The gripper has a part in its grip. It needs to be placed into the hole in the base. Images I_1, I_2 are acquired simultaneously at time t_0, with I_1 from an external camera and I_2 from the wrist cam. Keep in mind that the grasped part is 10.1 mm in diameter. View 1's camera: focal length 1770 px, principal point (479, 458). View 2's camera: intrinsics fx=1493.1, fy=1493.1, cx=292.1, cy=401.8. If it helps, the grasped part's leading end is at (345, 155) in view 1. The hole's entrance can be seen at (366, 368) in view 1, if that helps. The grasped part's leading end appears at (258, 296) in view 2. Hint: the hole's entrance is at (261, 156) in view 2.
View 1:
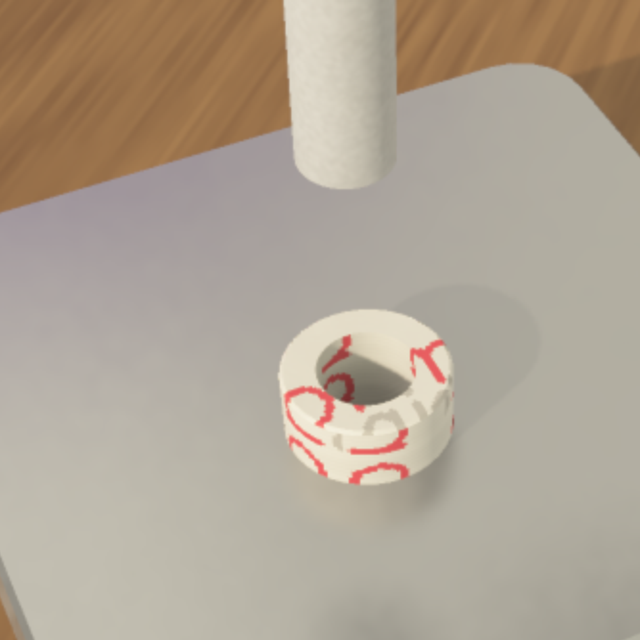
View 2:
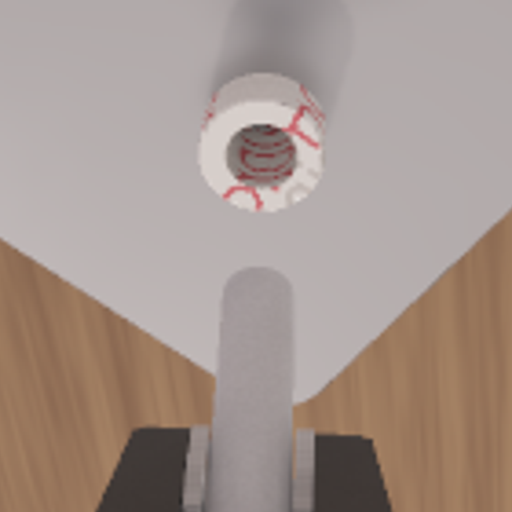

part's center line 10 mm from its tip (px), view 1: (342, 72)
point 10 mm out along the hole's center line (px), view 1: (362, 305)
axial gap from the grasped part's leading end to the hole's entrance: 34.1 mm
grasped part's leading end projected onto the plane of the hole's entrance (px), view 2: (267, 175)
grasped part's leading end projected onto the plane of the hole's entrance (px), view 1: (359, 390)
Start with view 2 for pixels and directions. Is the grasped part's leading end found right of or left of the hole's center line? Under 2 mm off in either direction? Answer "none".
none
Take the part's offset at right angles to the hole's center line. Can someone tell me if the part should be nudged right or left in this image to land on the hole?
It should be nudged left.
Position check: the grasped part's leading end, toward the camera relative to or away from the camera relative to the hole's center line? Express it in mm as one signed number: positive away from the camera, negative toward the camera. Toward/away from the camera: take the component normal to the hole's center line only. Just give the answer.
3.2
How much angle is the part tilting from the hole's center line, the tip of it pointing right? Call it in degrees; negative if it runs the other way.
-1
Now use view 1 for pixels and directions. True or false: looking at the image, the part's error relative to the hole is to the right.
False
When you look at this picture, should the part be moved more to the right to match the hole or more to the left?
right
